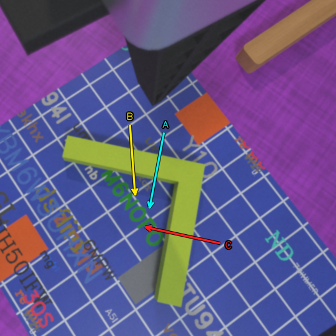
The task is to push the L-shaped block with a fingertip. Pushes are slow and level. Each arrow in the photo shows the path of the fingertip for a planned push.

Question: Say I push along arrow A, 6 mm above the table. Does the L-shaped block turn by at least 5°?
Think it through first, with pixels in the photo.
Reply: The push goes from [163, 133] to [149, 207].
In the photo, it goes mostly down.
The center of mass is at [152, 197].
The push's line passes through the center of mass.
Pushing down, through the center of mass, slides it with almost no turn.
Answer: No
